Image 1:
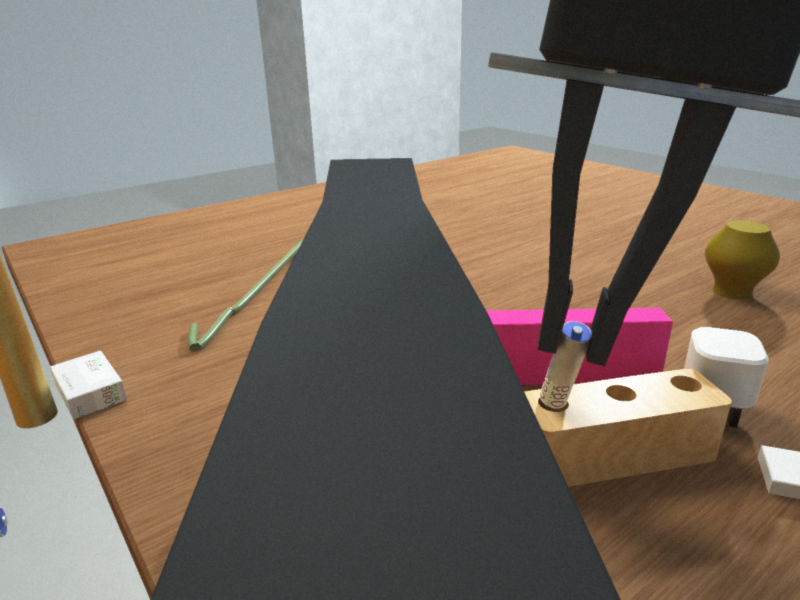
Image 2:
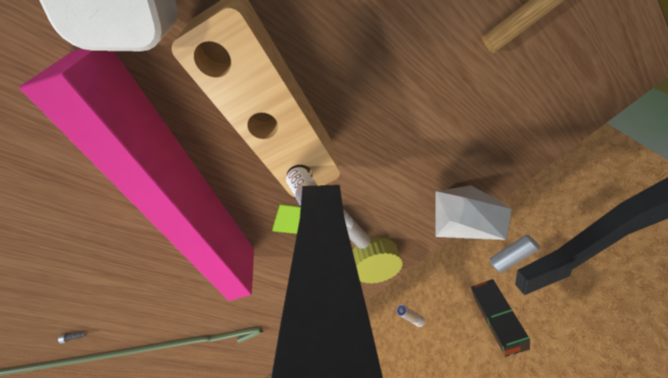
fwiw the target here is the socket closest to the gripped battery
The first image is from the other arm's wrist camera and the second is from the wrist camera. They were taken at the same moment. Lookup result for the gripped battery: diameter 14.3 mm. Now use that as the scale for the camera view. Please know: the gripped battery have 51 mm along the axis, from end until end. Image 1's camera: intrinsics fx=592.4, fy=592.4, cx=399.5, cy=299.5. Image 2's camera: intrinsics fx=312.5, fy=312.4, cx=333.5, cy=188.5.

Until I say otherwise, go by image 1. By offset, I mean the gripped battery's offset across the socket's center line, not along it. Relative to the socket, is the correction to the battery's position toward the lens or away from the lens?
Toward the lens
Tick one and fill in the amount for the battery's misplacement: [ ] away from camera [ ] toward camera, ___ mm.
Away from camera, 1.5 mm
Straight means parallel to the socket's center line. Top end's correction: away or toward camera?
away
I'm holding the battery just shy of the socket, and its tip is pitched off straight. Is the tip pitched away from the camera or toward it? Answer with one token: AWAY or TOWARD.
AWAY
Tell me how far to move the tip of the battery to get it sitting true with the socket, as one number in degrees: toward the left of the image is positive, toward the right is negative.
-9°
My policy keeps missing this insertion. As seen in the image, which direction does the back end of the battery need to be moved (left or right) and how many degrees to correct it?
Left, 9 degrees
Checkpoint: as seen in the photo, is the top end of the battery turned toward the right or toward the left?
right
